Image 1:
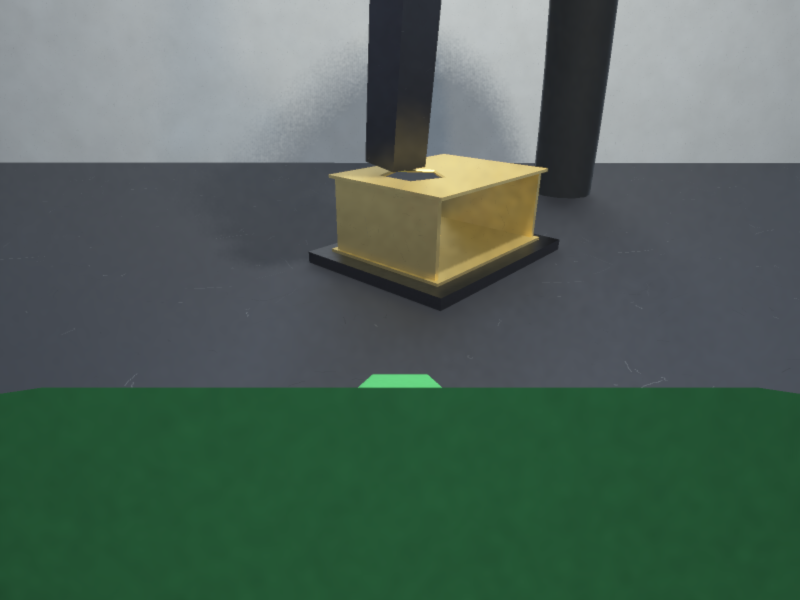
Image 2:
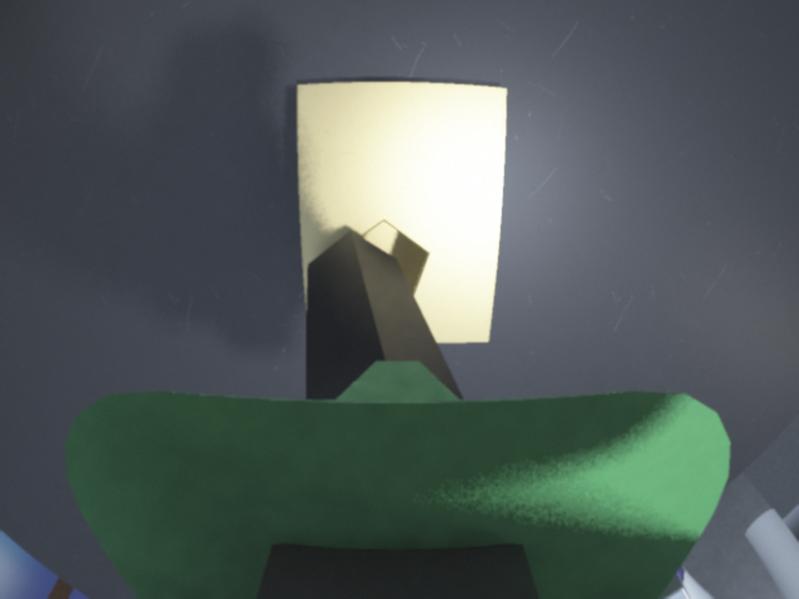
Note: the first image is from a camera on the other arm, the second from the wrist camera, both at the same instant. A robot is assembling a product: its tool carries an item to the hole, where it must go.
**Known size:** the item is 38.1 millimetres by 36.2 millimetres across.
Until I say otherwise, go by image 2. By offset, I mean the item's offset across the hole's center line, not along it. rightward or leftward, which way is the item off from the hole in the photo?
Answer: leftward

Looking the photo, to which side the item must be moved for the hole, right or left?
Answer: Right

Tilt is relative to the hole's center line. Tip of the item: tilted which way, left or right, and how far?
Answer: 11° to the left

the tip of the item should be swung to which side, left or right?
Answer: right

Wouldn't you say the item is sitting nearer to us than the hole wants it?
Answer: No

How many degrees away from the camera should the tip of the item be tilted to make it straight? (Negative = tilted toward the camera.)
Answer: 5°

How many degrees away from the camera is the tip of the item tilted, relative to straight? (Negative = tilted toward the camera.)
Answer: -5°

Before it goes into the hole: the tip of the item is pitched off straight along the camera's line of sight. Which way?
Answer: Toward the lens
